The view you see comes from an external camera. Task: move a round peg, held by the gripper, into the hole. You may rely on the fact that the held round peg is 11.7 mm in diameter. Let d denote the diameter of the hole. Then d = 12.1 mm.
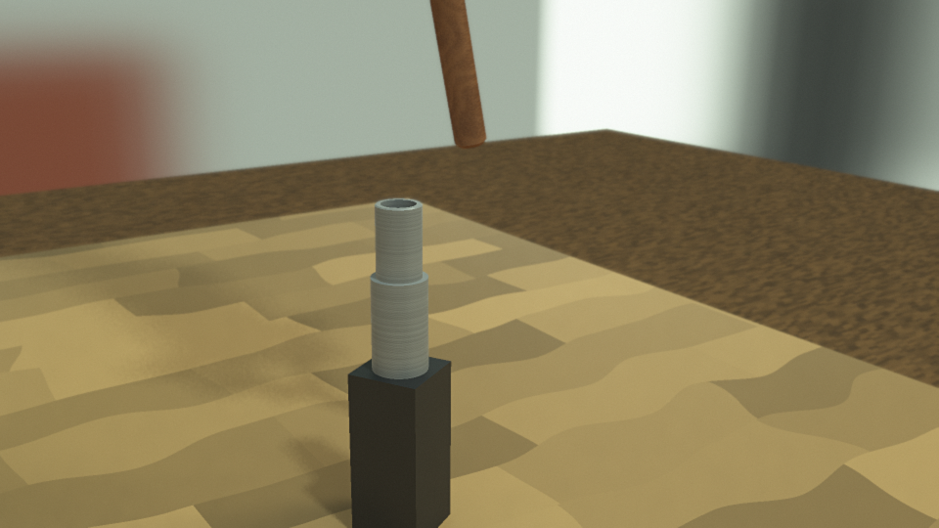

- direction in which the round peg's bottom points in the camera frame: [0.16, 0.90, 0.41]

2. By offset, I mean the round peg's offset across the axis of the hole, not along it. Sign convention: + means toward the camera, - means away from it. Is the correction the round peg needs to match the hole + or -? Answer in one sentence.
The correction is +.
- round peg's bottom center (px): (471, 144)

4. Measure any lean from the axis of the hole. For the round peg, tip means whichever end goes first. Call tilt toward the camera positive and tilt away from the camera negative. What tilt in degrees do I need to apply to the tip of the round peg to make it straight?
+7°

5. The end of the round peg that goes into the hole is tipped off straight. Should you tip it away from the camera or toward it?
toward
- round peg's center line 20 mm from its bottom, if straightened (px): (471, 88)

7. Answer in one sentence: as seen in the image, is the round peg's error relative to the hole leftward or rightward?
Its error is rightward.
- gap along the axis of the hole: 15 mm
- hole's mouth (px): (398, 203)
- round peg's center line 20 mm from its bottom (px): (462, 90)
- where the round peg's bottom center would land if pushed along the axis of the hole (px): (470, 186)
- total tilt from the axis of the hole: 12°
